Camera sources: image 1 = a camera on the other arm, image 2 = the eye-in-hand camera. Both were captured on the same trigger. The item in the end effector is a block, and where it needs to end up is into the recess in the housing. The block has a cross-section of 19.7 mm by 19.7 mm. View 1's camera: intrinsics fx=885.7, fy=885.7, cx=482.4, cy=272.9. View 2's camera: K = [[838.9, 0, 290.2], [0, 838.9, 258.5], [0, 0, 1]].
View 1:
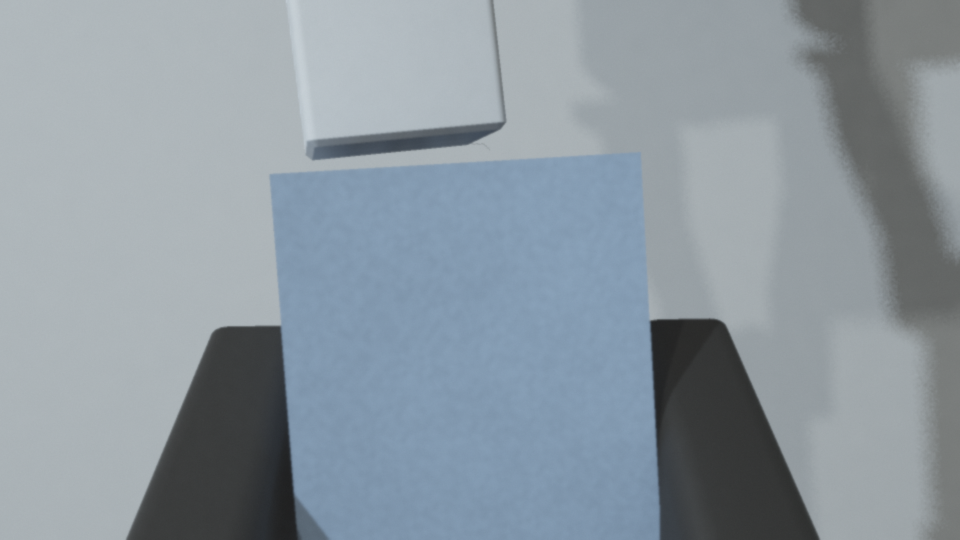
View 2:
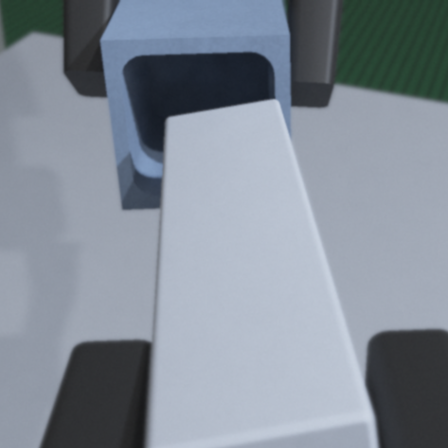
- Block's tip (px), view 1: (399, 146)
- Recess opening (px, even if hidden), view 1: (450, 173)
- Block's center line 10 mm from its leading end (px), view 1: (388, 51)
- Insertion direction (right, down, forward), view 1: [0.06, 1.00, 0.06]
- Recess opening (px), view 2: (201, 126)
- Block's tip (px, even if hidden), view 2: (231, 160)
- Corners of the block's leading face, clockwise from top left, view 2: (169, 119), (275, 101), (290, 197), (190, 215)
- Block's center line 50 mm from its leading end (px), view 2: (250, 313)
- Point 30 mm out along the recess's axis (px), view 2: (195, 201)
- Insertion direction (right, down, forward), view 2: [-0.06, -0.50, 0.87]
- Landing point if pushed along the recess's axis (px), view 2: (231, 152)
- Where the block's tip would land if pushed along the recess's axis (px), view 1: (401, 178)
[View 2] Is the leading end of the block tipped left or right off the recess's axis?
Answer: Left
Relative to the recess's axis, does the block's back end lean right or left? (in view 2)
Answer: Right
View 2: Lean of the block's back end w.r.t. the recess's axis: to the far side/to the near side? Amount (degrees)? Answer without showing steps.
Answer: Near side, 1°
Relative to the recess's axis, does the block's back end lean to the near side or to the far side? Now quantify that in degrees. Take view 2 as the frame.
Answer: Near side, 1°
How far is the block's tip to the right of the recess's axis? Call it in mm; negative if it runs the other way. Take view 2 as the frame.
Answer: 5.5
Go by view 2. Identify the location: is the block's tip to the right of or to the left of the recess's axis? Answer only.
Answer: Right
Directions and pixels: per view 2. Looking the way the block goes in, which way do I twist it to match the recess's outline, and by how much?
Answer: Clockwise, 7°
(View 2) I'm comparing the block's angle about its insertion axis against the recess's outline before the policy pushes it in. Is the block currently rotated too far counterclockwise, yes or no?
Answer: Yes.
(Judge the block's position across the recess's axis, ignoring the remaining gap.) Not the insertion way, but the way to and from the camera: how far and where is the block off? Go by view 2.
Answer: 4.5 mm too far from the camera
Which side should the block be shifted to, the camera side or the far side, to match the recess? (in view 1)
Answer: The camera side, 5.0 mm.
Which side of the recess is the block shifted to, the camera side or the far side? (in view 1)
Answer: The far side, 5.0 mm.
